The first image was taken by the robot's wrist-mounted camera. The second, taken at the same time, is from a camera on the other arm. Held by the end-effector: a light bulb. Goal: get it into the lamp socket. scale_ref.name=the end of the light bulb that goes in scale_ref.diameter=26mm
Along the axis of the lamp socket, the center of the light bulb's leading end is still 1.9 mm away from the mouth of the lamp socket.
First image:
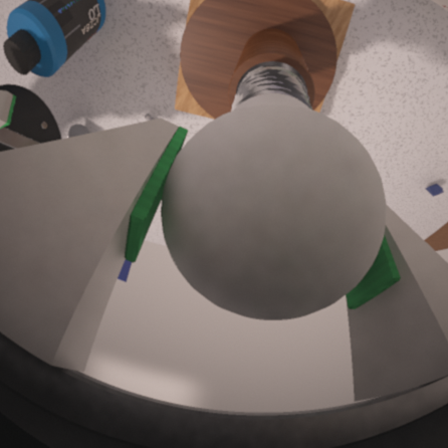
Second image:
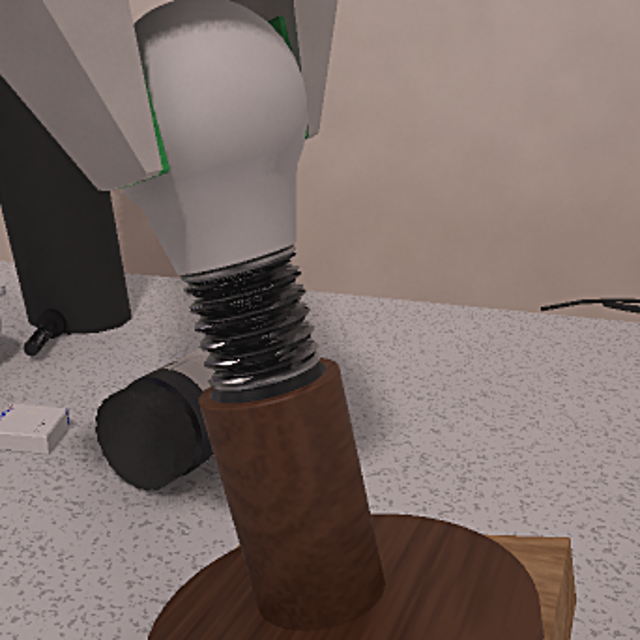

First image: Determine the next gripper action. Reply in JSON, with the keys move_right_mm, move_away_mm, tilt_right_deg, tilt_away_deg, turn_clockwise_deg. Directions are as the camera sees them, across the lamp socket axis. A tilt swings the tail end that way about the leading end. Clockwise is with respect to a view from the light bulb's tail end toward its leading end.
{"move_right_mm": 0.0, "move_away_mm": 0.0, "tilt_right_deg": 0, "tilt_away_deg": 0, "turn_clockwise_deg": 0}

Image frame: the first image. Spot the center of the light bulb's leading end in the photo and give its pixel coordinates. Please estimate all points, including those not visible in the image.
(271, 98)

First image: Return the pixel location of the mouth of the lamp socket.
(271, 96)

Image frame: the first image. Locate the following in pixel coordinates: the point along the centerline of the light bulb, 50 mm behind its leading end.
(273, 200)

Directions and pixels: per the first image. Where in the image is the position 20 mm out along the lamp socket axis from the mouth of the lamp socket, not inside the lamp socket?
(272, 122)

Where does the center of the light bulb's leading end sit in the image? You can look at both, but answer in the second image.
(265, 373)

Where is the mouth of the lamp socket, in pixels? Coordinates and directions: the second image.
(267, 381)

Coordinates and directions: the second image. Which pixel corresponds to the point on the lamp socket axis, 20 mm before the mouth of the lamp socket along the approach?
(245, 294)

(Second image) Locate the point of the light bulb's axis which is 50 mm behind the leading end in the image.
(206, 137)

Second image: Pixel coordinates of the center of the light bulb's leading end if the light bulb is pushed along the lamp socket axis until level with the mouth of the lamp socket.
(267, 381)

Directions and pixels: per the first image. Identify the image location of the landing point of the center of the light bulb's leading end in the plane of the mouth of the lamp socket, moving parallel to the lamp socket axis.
(271, 96)
